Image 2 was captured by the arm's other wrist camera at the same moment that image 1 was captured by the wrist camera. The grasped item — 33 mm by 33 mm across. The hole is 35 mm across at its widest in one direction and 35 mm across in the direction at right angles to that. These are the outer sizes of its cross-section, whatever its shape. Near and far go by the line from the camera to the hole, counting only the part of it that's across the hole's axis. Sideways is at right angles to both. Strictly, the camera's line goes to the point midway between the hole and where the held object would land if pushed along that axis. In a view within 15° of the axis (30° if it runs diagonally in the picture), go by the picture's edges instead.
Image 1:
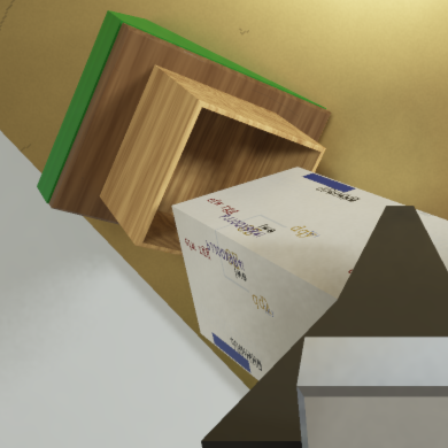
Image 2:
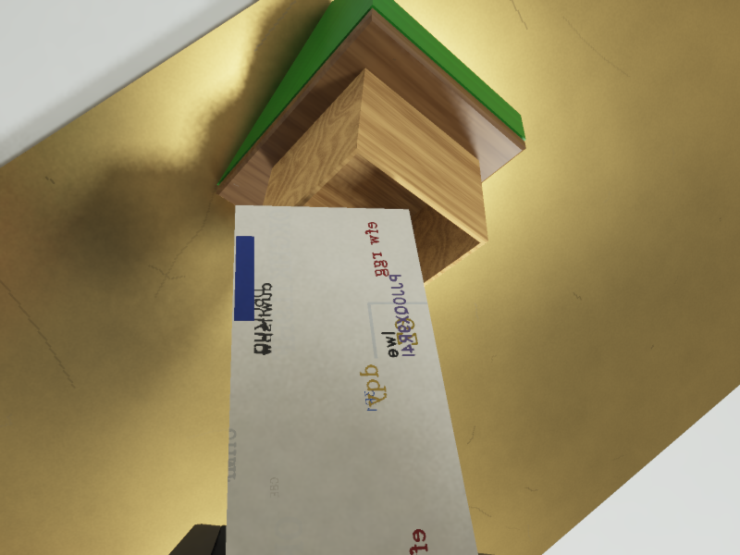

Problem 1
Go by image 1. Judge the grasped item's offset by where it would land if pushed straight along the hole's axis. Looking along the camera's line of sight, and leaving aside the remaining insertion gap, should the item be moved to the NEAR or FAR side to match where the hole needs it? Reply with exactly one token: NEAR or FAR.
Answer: NEAR
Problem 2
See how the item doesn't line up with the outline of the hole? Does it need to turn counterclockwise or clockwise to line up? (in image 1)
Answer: clockwise
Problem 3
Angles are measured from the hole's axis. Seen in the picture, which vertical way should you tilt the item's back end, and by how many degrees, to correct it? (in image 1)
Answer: Down, 9°
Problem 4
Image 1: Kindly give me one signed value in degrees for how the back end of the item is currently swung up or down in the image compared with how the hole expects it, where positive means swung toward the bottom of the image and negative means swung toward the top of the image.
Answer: -9°
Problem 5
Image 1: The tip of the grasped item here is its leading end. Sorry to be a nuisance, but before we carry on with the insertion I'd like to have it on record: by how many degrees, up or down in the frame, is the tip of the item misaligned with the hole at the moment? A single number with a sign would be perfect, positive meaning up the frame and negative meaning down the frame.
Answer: -9°
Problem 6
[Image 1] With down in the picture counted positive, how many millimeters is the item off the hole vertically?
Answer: 6.9 mm
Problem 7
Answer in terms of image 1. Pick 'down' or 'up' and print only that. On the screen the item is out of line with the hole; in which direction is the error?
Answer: down
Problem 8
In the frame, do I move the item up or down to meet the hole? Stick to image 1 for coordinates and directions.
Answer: up
